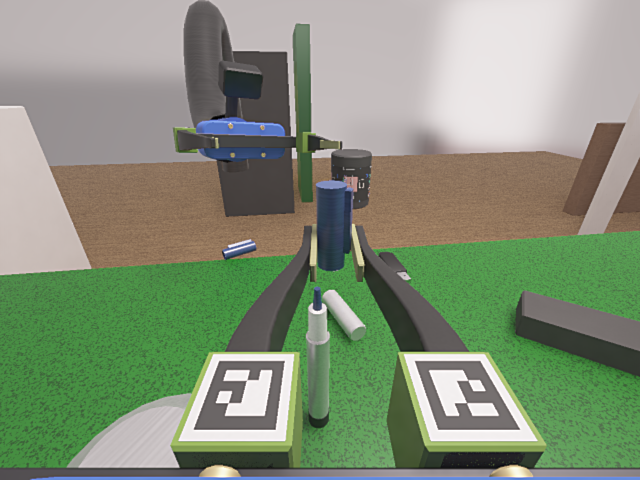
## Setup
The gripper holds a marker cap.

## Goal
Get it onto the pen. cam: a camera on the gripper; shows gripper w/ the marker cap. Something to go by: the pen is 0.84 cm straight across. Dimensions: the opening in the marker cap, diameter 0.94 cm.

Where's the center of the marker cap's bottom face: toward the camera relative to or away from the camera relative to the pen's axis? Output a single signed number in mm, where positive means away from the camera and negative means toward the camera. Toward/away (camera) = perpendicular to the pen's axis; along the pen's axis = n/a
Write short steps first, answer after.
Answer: Leading end at (330, 264), pen at (317, 288)
Gap along the axis ≈ 6.8 mm
Pushed straight on, it lands at (330, 278)
Its miss has a component of 10.5 px away from the camera
Scale that way ≈ 1.39 px/mm
Offset = 10.5 / 1.39 = 7.6 mm
Final answer: 7.6
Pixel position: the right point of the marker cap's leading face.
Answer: (344, 264)
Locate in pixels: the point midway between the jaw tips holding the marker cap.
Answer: (333, 231)
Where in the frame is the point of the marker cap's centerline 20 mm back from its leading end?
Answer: (331, 220)
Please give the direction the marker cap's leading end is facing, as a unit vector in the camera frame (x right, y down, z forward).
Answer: [0.01, 0.90, 0.43]
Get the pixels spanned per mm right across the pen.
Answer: 2.4
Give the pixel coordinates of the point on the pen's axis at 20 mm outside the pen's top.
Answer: (316, 245)
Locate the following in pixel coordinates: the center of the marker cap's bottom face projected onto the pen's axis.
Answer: (317, 274)
